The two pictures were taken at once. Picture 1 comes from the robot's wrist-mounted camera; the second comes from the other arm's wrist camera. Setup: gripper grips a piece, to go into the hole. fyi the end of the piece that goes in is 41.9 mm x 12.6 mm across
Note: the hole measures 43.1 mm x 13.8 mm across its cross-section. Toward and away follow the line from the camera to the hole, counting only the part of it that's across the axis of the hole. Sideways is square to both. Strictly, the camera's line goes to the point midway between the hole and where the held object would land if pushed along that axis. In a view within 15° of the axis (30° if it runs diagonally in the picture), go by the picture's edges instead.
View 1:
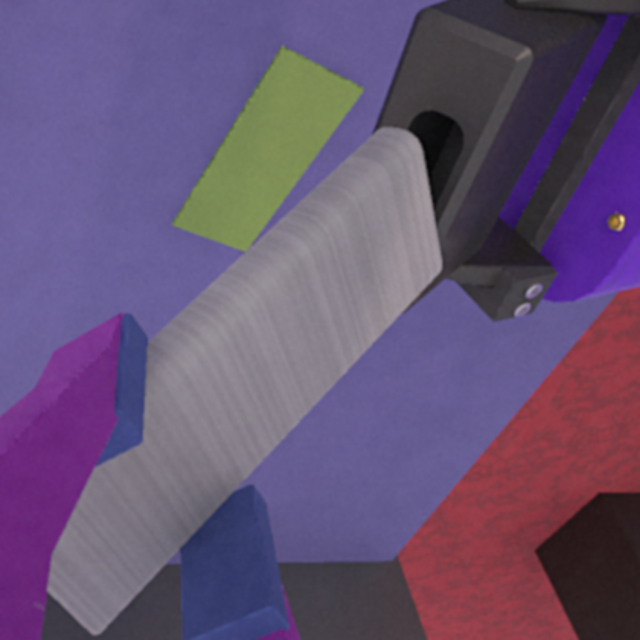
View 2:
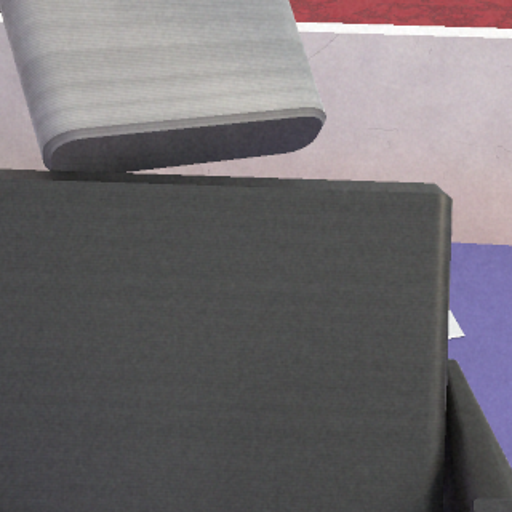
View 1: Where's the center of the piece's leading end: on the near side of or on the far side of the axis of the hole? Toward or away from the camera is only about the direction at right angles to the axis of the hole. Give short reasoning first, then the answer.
View 1: leading end at (411, 203), hole at (409, 196)
View 2: leading end at (194, 146), hole at (181, 198)
Let g be the gap along the axis, d the offset away from view 1's camera, and s the offset downward in view 1
s ≈ 1.7 mm
In view 1 it looks 0.5 mm out along the axis: 0.55 g + 0.84 d - 0.01 s = 0.5
In view 2 it looks 7.5 mm out along the axis: 0.95 g - 0.23 d + 0.23 s = 7.5
Solving: g = 6.6 mm, d = -3.7 mm
Answer: Near side
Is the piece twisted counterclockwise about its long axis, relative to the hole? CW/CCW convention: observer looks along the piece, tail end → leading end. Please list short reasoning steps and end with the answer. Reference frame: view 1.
Across its leading end, its midline runs from (392, 199) to (431, 207)
Matched to the hole, that would run from (392, 192) to (431, 214)
So it's rolled about 23° counterclockwise
Answer: Yes
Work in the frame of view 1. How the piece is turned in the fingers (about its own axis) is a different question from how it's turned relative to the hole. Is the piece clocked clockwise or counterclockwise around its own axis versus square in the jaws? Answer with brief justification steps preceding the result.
Across its leading end, its midline runs from (392, 199) to (431, 207)
Square in the fingers, that would run from (394, 204) to (430, 202)
So it's rolled about 16° clockwise
Answer: Clockwise
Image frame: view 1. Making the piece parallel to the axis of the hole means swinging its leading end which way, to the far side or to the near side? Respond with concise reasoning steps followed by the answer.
Leading end at (411, 203)
50 mm back along its center line: (273, 341)
If it were straight, that would be at (286, 288)
The difference has a component of 51.4 px to the far side
At about 3.42 px/mm, that's 51.4 / 3.42 = 15.0 mm
Its tail end leans asin(15.0 / 50) = 17° that way, so its leading end points to the near side
Answer: Far side
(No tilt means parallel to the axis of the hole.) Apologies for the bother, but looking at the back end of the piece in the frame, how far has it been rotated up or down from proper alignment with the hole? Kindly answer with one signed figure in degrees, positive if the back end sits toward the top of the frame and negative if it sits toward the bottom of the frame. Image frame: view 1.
-9°
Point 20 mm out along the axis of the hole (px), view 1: (366, 224)
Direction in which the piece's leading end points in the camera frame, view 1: [0.70, -0.65, 0.29]
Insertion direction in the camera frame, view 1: [0.69, -0.45, 0.57]
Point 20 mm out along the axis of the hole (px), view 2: (189, 70)
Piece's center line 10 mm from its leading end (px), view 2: (175, 84)
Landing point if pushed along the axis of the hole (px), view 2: (192, 190)
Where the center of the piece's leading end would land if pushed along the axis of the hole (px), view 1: (425, 194)
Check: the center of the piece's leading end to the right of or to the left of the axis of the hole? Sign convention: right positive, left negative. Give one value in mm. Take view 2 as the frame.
1.4
